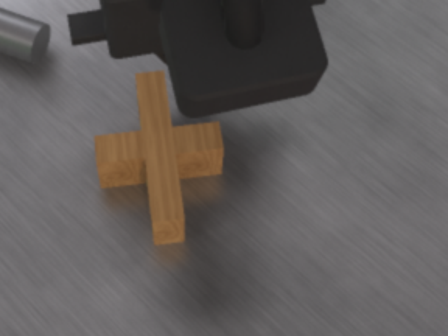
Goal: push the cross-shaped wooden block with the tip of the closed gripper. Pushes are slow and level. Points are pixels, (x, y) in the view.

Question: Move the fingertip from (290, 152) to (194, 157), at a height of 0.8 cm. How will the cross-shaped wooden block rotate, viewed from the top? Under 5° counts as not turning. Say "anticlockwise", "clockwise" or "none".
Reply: none
